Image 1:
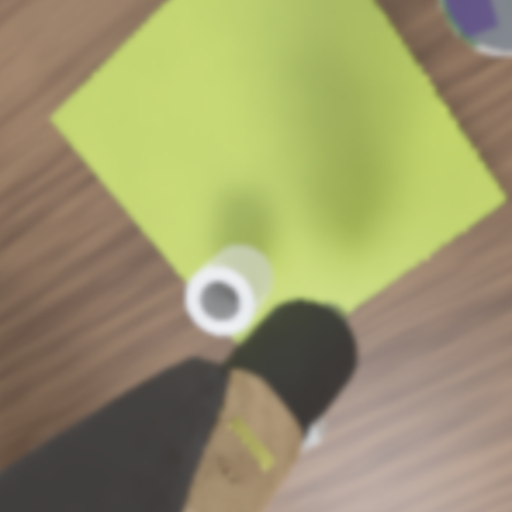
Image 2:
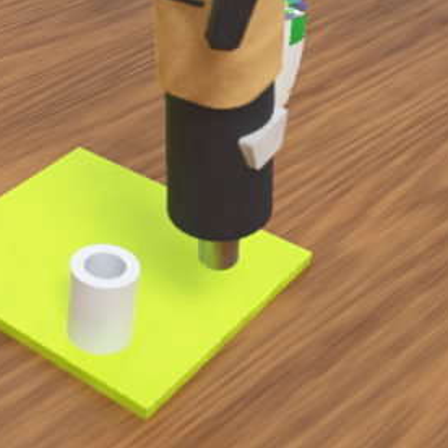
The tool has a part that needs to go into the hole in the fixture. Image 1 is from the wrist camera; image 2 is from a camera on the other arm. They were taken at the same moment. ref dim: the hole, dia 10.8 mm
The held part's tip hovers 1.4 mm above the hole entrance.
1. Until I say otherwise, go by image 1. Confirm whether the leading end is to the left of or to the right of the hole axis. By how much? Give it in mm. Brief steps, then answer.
Leading end at (331, 320), hole at (220, 301)
Gap along the axis ≈ 1.4 mm
Pushed straight in, it lands at (332, 318)
Its miss has a component of 111.5 px to the right
Scale that way ≈ 3.96 px/mm
Offset = 111.5 / 3.96 = 28.2 mm
Answer: Right, 28.2 mm
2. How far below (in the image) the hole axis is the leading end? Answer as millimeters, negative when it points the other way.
3.2
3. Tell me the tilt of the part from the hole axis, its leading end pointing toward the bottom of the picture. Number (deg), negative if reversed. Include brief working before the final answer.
Leading end at (331, 320)
50 mm back along its center line: (251, 416)
If it were straight, that would be at (292, 402)
The difference has a component of 17.3 px toward the bottom of the picture
At about 4.65 px/mm, that's 17.3 / 4.65 = 3.7 mm
Its tail end leans asin(3.7 / 50) = 4° that way, so its leading end points toward the top of the picture
Answer: -4
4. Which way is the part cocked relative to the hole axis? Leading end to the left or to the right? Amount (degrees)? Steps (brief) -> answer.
Leading end at (331, 320)
50 mm back along its center line: (251, 416)
If it were straight, that would be at (292, 402)
The difference has a component of 42.6 px to the left
At about 5.02 px/mm, that's 42.6 / 5.02 = 8.5 mm
Its tail end leans asin(8.5 / 50) = 10° that way, so its leading end points to the right
Answer: Right, 10°
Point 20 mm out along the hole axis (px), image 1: (196, 327)
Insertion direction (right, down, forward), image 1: [0.12, -0.46, 0.88]
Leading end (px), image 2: (218, 257)
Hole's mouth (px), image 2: (105, 265)
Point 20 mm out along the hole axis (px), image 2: (111, 200)
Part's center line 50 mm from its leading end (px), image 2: (219, 94)
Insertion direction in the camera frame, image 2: [0.01, 0.81, 0.59]
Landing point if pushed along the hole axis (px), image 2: (217, 261)
